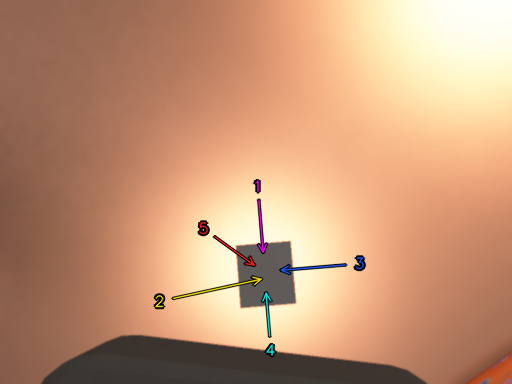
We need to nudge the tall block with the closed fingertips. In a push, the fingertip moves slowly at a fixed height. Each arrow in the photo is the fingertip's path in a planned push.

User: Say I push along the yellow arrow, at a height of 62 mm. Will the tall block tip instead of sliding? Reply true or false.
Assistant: true

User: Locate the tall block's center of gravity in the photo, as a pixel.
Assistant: [264, 273]
